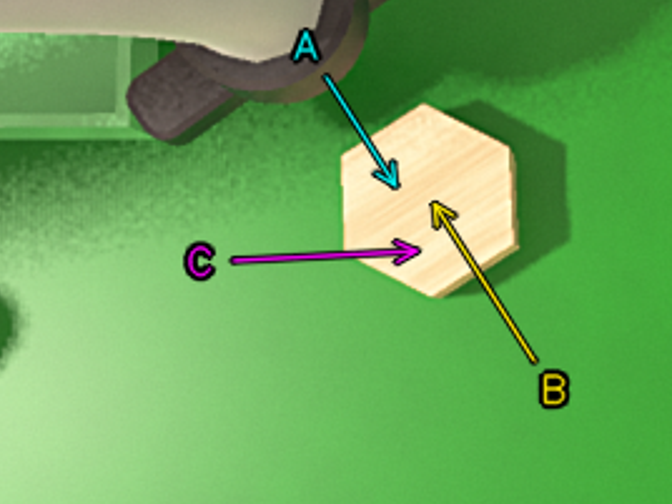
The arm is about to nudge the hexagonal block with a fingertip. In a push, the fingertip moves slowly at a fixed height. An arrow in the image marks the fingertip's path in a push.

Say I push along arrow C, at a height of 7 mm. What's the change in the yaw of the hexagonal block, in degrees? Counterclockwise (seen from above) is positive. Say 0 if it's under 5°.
30
